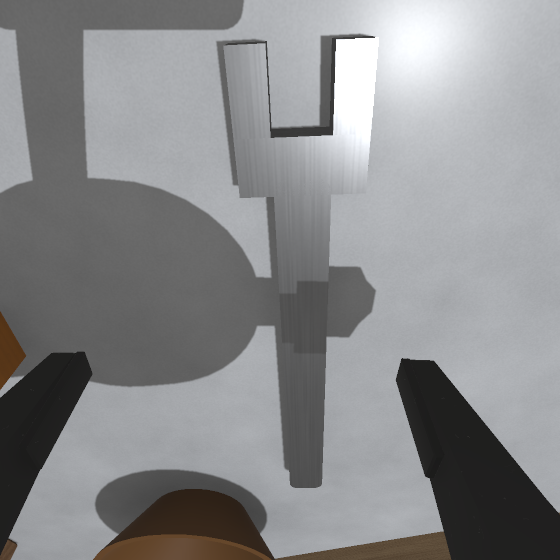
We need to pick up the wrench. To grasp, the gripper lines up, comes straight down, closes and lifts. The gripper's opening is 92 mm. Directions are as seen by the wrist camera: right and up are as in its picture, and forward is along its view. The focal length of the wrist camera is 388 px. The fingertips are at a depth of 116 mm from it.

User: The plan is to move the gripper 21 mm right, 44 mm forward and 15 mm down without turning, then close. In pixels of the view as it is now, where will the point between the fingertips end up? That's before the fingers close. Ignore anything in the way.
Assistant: [305, 378]

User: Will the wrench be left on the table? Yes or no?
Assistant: No

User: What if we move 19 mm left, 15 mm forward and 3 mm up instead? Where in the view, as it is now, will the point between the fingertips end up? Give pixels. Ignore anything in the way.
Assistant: [190, 347]

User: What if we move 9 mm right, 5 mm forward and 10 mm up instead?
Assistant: [273, 330]

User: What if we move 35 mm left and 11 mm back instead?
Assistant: [111, 374]

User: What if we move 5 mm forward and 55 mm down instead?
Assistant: [245, 537]

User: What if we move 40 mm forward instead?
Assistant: [253, 343]
